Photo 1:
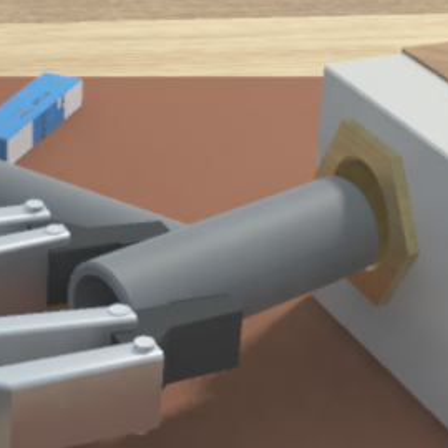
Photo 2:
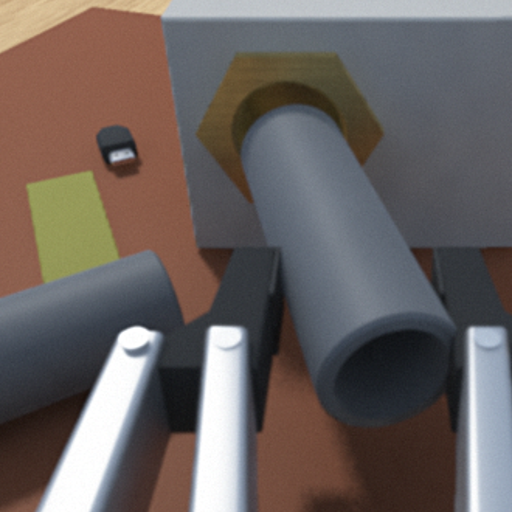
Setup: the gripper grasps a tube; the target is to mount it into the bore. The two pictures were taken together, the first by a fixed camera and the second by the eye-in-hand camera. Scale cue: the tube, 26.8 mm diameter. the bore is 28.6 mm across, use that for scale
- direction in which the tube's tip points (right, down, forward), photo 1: [0.79, -0.23, 0.57]
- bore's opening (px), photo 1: (358, 213)
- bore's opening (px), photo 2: (289, 134)
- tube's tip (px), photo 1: (341, 224)
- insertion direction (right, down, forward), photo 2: [0.00, -0.55, 0.83]
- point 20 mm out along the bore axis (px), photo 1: (292, 224)
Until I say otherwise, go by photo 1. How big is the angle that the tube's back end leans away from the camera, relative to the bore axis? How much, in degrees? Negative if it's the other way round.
-14
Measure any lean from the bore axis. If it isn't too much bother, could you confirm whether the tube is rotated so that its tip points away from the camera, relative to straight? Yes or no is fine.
Yes
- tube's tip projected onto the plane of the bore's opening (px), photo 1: (360, 221)
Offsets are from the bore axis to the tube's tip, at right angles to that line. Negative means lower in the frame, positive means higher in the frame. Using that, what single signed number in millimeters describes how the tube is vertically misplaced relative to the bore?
-2.2 mm
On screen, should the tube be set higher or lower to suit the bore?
higher
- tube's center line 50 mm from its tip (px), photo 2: (343, 265)
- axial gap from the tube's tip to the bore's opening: 5.8 mm
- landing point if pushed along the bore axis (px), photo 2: (294, 141)
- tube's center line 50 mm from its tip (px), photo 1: (199, 278)
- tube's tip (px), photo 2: (292, 151)
